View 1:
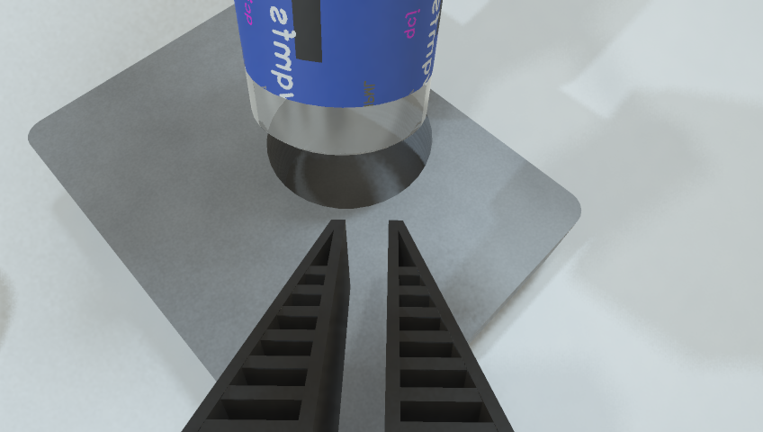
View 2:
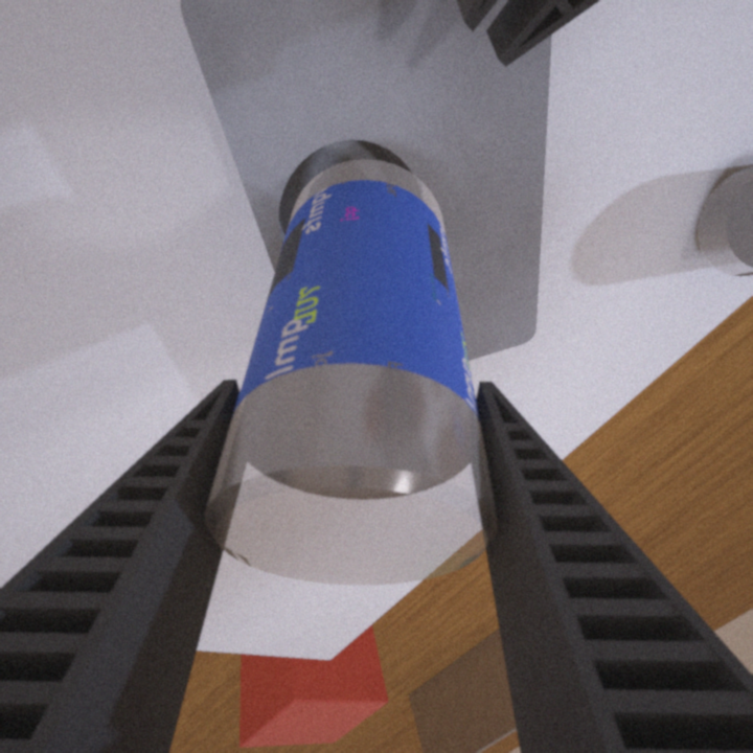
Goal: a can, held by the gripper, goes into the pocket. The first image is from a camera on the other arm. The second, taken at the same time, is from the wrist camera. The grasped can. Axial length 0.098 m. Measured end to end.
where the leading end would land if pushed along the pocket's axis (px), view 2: (358, 223)
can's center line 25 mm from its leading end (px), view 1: (340, 17)
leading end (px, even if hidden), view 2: (367, 235)
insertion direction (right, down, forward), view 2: [-0.23, -0.56, 0.79]
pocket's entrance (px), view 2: (353, 223)
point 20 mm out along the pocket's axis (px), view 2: (366, 241)
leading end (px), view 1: (340, 107)
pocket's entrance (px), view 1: (349, 135)
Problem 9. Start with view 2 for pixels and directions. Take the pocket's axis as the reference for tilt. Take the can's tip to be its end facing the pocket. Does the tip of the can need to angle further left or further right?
Further left
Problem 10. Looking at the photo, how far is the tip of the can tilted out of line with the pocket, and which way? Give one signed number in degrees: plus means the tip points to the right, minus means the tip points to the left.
14°
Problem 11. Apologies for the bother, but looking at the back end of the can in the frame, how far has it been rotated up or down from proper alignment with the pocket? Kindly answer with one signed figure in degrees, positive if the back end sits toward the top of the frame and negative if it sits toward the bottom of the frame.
-13°
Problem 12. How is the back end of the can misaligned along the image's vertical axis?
Tilted down
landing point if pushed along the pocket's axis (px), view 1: (345, 138)
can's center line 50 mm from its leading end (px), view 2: (362, 345)
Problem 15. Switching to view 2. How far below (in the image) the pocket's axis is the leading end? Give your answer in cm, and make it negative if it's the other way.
0.00
